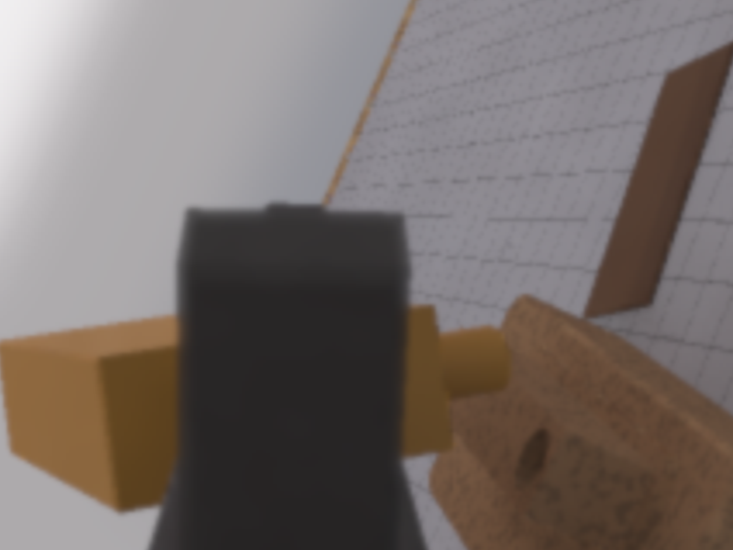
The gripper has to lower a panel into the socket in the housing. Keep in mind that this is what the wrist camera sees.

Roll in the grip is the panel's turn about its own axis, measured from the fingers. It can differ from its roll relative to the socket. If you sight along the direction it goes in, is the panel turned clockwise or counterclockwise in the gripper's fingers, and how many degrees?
Counterclockwise, 24 degrees

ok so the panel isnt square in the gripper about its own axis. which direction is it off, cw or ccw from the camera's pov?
ccw

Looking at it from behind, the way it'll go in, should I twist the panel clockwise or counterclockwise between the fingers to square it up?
clockwise

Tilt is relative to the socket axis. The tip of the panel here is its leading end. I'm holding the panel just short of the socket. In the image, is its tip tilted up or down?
Up

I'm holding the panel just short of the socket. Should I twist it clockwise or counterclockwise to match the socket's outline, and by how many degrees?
Clockwise, 14 degrees.

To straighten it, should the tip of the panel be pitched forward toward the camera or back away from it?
The tip should be pitched forward toward the camera.

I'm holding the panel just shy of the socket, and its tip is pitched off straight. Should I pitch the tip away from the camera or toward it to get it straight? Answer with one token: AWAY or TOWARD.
TOWARD

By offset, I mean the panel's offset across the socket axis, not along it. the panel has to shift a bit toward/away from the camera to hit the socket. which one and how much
away, 6.3 mm

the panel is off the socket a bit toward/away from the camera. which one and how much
toward, 6.3 mm

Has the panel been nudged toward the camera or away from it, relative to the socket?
Toward it

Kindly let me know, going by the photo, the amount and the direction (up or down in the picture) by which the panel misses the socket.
Up, 3.2 mm

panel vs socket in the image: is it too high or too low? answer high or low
high
